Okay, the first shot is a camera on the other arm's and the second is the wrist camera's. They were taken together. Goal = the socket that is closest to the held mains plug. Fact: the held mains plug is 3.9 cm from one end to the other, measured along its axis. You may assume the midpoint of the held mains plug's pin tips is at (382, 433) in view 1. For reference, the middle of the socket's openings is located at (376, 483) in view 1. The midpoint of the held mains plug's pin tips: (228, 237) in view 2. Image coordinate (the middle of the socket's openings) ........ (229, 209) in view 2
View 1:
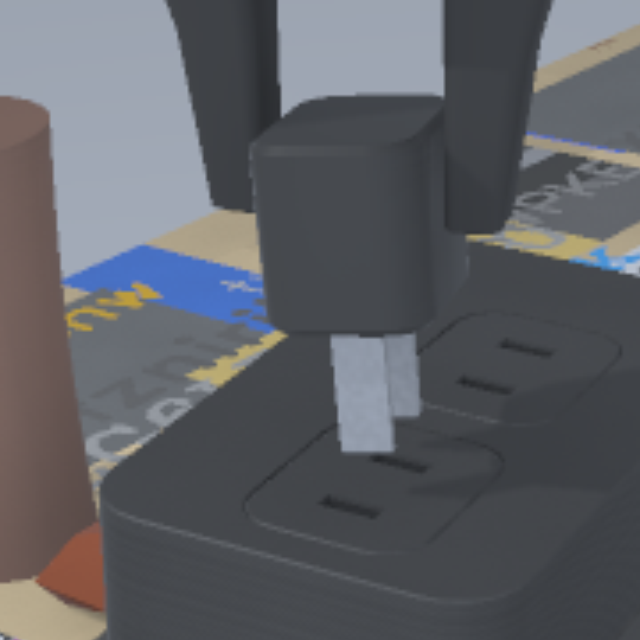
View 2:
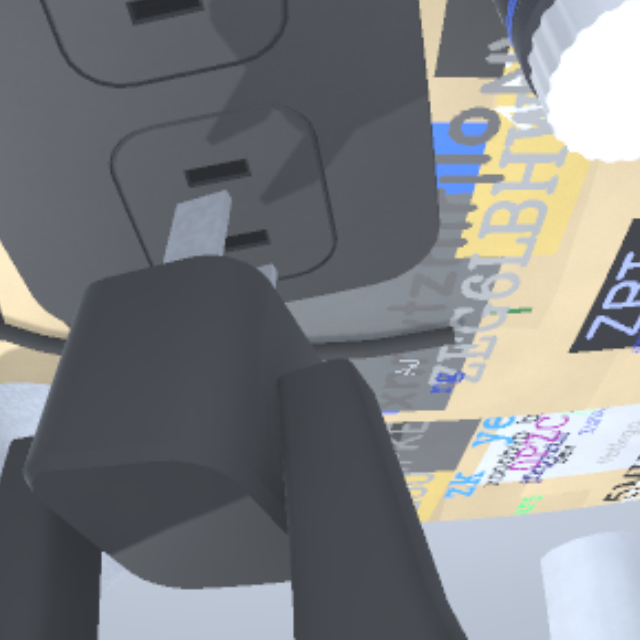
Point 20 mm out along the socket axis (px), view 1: (376, 335)
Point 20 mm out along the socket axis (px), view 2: (237, 337)
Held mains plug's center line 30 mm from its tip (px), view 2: (192, 453)
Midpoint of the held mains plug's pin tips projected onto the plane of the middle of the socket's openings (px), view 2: (226, 201)
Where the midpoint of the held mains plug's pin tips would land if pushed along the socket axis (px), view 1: (382, 478)
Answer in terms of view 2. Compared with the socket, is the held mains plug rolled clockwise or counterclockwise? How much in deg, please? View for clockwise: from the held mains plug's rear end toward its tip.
Counterclockwise, 13°
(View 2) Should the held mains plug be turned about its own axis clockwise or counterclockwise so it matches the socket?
Clockwise
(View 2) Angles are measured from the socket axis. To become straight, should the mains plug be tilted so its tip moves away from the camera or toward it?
It should be tilted so its tip moves toward the camera.
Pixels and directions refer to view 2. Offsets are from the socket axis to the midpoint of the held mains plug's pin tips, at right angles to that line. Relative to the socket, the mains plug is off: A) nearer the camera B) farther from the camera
A
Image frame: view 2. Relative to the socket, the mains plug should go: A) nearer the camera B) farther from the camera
B
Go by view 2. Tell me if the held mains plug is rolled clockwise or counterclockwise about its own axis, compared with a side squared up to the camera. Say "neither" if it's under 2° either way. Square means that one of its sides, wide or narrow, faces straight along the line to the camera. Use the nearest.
Counterclockwise
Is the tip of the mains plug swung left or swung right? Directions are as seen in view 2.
It's swung right.
